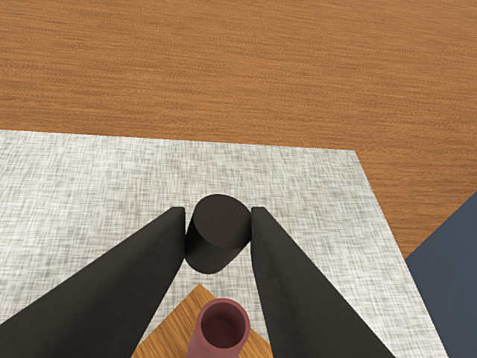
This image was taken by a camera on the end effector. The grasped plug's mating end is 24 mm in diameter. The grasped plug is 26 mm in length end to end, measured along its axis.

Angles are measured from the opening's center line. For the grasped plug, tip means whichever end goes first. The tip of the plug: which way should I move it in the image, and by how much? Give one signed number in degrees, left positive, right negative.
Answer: -10°
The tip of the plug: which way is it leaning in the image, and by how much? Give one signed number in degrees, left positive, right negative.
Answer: 10°
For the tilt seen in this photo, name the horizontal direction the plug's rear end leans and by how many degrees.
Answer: Right, 10°
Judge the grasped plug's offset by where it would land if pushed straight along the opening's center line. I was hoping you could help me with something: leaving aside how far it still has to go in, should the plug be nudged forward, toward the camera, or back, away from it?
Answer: forward
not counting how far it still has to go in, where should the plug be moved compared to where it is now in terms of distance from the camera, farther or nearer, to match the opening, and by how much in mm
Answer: nearer, 6.7 mm
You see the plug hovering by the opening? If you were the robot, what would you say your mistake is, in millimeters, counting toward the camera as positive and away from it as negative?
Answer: -6.7 mm
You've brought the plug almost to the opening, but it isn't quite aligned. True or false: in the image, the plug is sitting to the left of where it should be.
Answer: True
